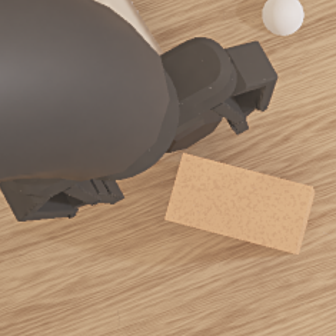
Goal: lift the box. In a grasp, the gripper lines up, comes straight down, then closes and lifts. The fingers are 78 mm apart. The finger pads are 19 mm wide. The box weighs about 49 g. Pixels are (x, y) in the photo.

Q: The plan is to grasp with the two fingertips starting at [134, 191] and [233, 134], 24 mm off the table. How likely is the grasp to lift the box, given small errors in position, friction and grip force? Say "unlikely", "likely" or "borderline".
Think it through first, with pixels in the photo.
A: Way in: clear.
The fingers overlap it by 25 mm from their tips.
They meet a corner or a slope.
That's too steep for friction to hold.
Answer: unlikely
